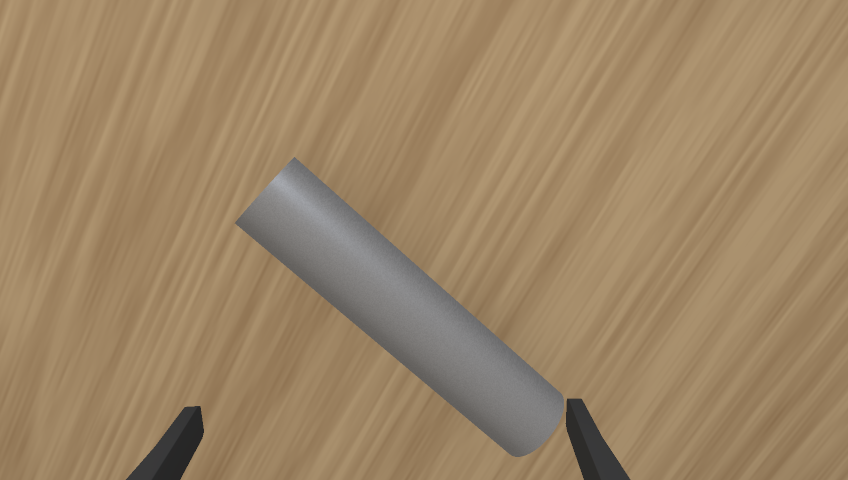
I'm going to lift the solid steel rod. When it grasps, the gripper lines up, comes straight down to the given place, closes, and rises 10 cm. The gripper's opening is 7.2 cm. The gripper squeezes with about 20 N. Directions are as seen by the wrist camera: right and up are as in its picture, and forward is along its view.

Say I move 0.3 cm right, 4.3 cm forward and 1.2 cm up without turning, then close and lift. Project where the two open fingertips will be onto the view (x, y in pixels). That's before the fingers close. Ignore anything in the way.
[270, 328] and [544, 322]

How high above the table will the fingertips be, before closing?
2.1 cm

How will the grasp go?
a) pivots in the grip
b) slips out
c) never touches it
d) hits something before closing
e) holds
b

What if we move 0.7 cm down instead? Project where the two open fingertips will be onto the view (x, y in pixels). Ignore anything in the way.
[204, 456] and [568, 449]
